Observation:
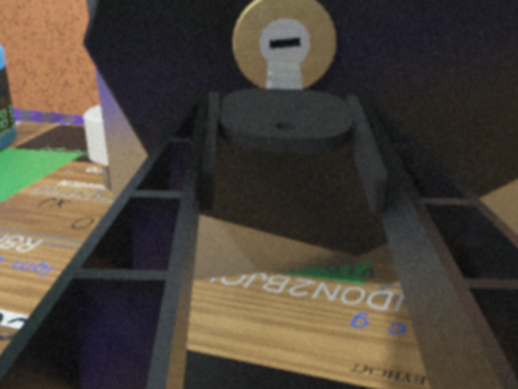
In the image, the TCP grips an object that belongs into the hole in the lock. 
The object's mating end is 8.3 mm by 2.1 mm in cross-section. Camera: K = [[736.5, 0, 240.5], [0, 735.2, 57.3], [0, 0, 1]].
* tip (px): [282, 62]
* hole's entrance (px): [285, 43]
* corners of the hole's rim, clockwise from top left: [269, 40], [300, 37], [301, 46], [269, 49]
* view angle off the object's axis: 17.8°
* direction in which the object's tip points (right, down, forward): [0.04, -0.30, 0.95]

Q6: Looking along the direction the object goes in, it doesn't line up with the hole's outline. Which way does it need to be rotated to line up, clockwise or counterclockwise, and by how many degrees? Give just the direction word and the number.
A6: counterclockwise 6.5

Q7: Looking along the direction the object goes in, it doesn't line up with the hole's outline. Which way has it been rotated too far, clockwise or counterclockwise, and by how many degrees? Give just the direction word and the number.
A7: clockwise 6.5

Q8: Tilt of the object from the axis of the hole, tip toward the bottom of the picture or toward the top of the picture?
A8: up

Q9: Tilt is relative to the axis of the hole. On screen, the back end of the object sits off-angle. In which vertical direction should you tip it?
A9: Up

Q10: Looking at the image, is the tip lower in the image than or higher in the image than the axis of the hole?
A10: lower

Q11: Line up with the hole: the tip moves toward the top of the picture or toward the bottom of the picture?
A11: up

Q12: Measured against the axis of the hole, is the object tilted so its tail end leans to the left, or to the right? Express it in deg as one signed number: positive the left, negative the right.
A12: 4.8

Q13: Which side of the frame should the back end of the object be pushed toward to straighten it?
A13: Right
